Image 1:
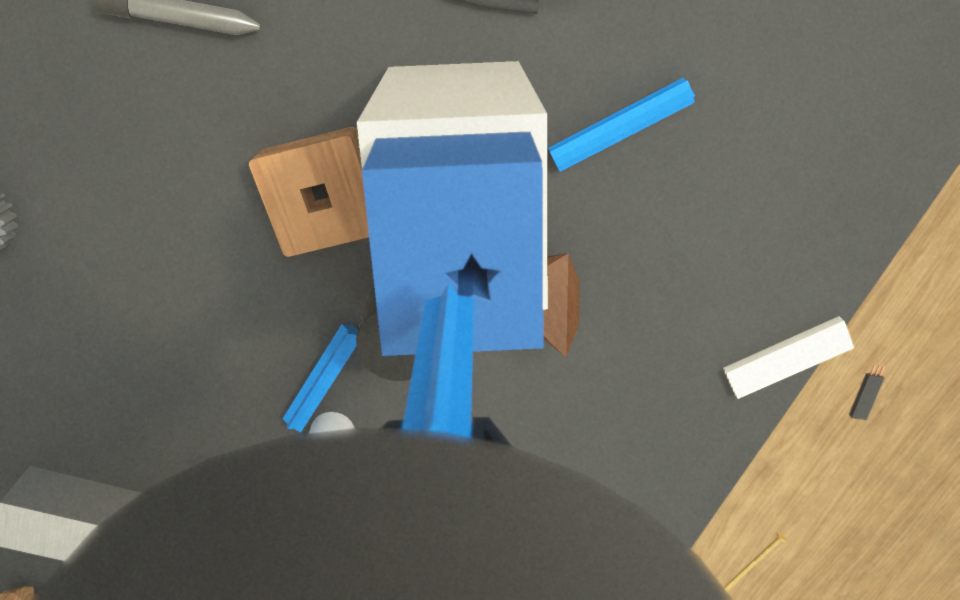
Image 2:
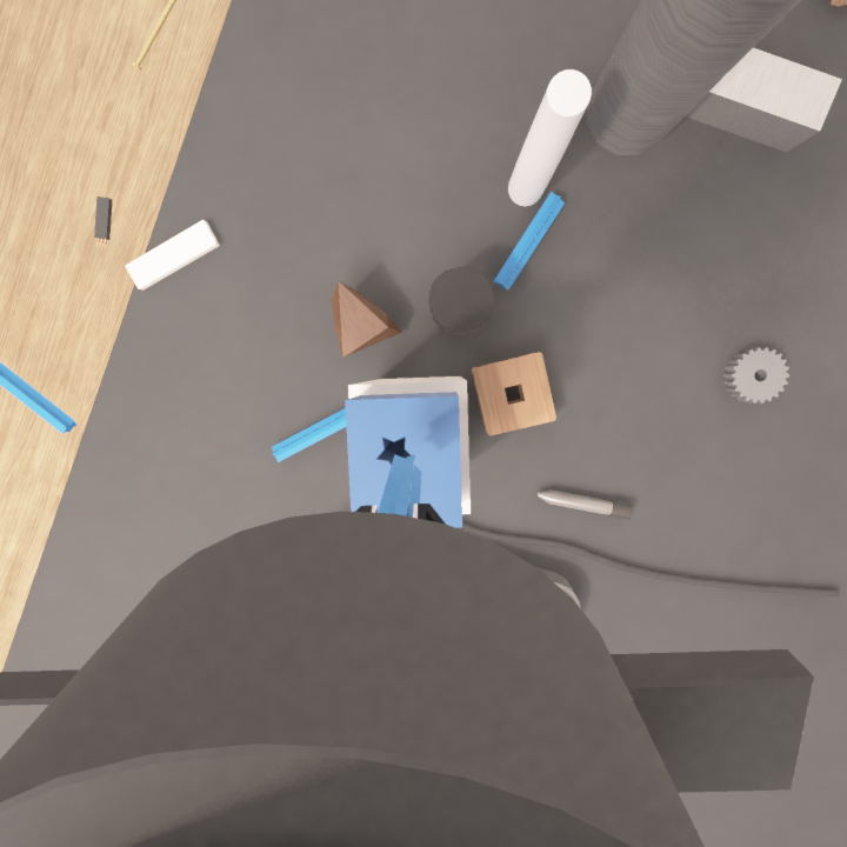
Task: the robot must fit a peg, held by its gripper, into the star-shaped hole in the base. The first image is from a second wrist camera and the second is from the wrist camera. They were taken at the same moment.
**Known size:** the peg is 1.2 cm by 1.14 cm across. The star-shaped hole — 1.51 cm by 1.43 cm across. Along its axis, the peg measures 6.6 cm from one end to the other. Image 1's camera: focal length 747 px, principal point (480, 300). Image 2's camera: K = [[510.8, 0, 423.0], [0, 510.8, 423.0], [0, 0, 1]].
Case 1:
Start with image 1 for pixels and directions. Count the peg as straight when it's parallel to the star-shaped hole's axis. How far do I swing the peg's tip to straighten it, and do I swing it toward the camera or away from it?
3°, toward the camera

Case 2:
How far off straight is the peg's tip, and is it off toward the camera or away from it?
3°, away from the camera

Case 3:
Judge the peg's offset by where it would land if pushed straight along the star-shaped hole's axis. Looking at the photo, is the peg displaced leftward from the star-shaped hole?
Yes

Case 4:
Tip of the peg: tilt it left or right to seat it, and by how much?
Left by 2°

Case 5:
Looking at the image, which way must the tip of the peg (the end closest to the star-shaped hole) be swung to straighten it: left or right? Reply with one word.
left

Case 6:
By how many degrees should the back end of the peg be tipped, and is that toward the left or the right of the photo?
2°, toward the right.

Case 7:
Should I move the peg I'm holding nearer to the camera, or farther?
I should move it farther.

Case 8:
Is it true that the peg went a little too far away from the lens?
No

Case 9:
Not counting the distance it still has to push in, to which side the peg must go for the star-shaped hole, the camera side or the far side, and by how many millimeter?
To the far side, 2.2 mm.
